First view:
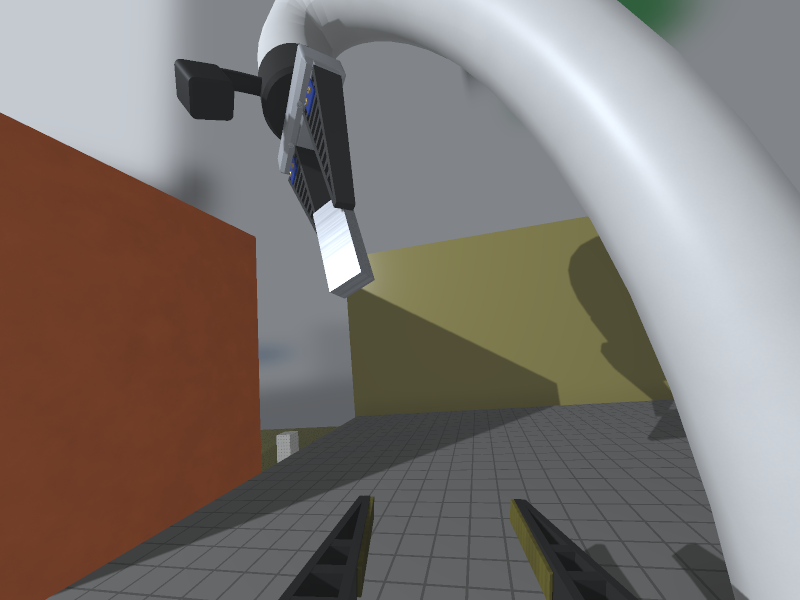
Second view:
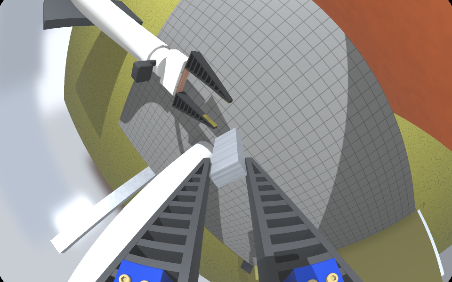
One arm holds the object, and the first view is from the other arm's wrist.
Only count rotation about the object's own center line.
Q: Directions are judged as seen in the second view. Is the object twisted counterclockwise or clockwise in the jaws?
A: counterclockwise
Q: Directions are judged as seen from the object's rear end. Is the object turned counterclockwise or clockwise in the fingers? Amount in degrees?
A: 30 degrees counterclockwise
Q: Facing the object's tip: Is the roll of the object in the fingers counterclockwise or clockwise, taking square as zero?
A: clockwise
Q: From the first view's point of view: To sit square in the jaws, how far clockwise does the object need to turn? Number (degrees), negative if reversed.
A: -30
